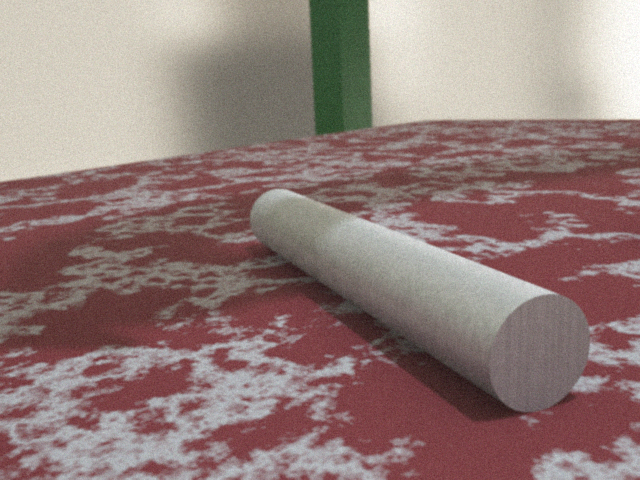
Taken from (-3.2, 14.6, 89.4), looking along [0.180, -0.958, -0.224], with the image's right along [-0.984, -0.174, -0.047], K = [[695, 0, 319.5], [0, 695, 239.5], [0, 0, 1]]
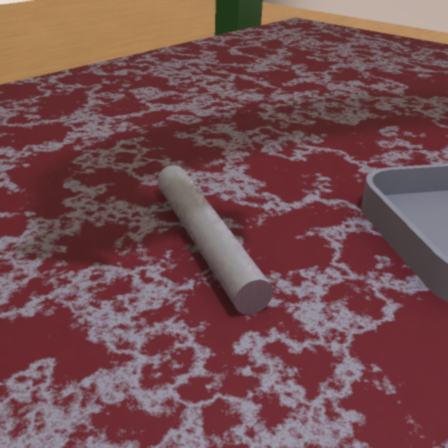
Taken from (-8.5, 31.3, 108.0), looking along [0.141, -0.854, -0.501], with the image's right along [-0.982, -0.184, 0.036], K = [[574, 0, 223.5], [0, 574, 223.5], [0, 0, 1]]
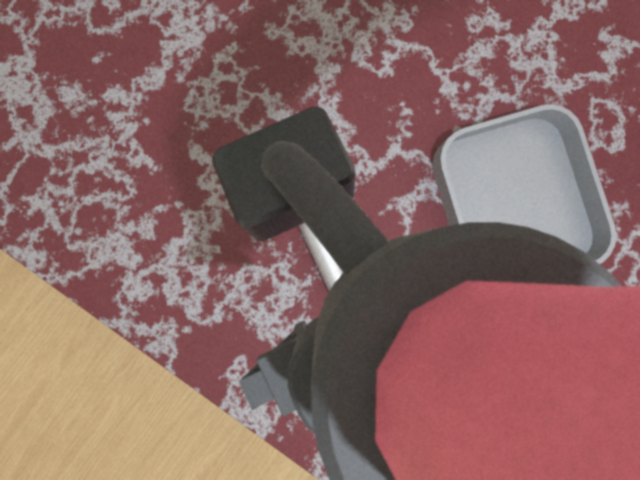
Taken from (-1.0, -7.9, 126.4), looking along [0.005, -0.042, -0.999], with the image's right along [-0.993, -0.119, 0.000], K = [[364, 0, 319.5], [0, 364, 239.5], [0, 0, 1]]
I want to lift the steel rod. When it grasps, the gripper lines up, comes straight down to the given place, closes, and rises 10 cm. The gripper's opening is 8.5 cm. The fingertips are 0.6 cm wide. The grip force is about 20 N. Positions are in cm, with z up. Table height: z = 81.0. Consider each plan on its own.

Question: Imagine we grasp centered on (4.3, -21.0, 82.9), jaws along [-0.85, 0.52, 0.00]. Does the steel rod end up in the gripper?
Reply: No

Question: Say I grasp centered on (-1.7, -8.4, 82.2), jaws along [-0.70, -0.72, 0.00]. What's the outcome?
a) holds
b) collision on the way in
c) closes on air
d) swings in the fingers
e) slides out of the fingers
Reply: d
